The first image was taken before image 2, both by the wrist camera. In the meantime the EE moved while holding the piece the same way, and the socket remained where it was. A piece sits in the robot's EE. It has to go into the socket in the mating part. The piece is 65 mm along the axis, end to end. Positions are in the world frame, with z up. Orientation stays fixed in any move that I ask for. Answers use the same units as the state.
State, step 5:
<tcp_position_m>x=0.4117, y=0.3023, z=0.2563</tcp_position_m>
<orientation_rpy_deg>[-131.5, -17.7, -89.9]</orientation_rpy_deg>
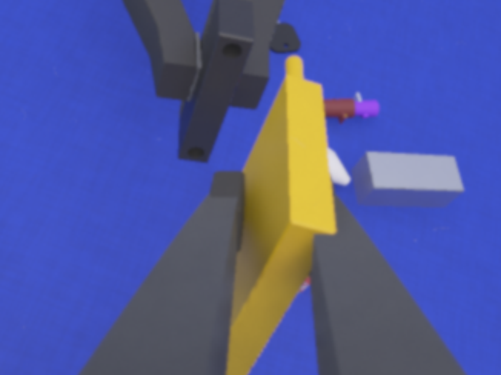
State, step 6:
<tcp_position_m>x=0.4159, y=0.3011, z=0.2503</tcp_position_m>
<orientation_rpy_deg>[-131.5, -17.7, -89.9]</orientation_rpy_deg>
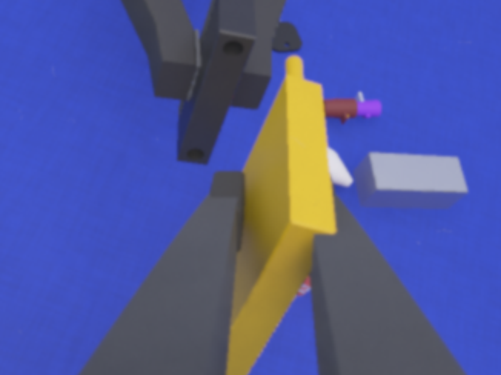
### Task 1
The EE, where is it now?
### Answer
x=0.4159, y=0.3011, z=0.2503

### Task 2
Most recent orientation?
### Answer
[-131.5, -17.7, -89.9]
